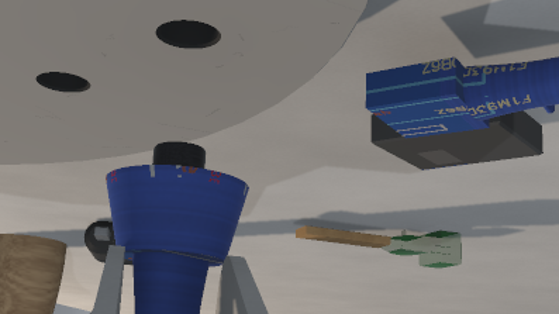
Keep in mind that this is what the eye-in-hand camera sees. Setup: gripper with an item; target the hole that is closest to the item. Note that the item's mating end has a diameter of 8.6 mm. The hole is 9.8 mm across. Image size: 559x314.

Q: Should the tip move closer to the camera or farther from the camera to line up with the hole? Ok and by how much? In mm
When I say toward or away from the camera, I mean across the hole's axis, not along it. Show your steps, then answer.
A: Tip at (180, 149), hole at (188, 35)
Gap along the axis ≈ 18.4 mm
Pushed straight in, it lands at (188, 45)
Its miss has a component of 10.0 px farther from the camera
Scale that way ≈ 2.57 px/mm
Offset = 10.0 / 2.57 = 3.9 mm
So: closer, 3.9 mm
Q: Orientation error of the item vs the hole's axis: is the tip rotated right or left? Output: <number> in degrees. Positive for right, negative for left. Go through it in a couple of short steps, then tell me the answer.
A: Tip at (180, 149)
20 mm back along its center line: (170, 270)
If it were straight, that would be at (170, 270)
The difference has a component of 0.0 px right
At about 6.37 px/mm, that's 0.0 / 6.37 = 0.0 mm
Its rear end leans asin(0.0 / 20) = 0° that way
So: 0
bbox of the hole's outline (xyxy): [158, 21, 217, 47]
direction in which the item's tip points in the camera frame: [0.08, -0.97, 0.23]
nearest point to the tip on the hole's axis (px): (179, 141)
